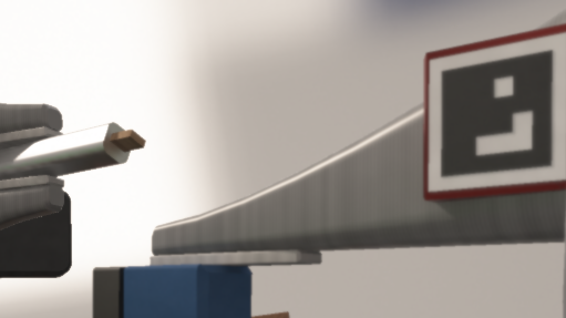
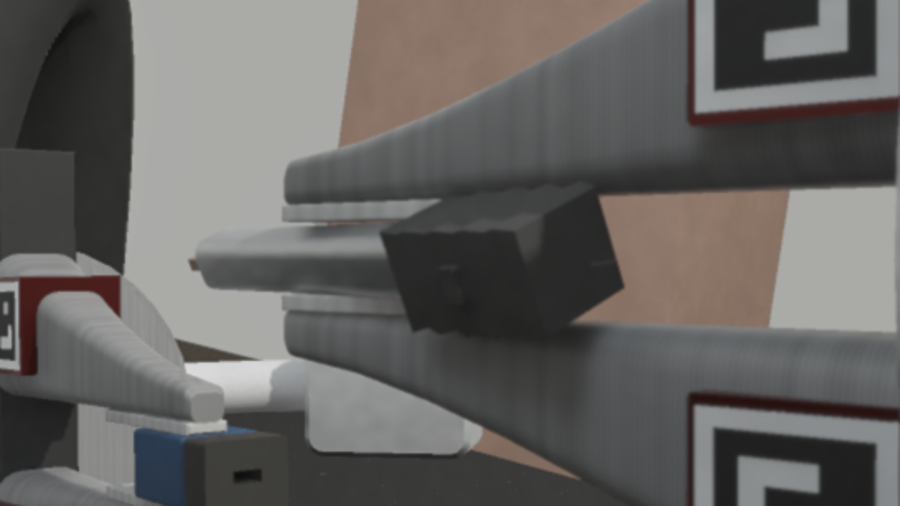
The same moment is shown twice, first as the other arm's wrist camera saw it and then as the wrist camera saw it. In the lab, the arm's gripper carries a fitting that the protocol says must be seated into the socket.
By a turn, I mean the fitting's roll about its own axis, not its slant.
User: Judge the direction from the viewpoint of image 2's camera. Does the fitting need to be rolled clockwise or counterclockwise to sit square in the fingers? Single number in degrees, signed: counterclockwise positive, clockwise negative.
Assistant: -23
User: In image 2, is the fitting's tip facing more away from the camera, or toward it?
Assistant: Away
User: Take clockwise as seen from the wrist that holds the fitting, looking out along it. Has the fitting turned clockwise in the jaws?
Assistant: No
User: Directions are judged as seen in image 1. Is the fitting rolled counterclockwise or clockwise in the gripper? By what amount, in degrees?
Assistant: 23° clockwise
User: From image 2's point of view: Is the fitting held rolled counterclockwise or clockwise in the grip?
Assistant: Counterclockwise
